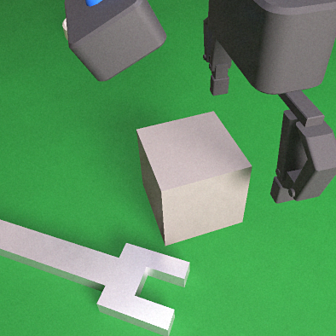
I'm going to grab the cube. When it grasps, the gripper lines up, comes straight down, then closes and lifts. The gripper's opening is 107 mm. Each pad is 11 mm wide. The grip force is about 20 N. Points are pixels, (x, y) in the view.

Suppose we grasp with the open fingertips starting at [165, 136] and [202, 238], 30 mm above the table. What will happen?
It's held firmly, and lifts cleanly.
